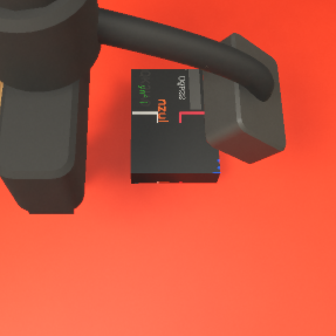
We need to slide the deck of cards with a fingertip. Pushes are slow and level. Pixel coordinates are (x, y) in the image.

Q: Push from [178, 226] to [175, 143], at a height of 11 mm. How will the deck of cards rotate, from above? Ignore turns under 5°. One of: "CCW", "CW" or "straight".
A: straight
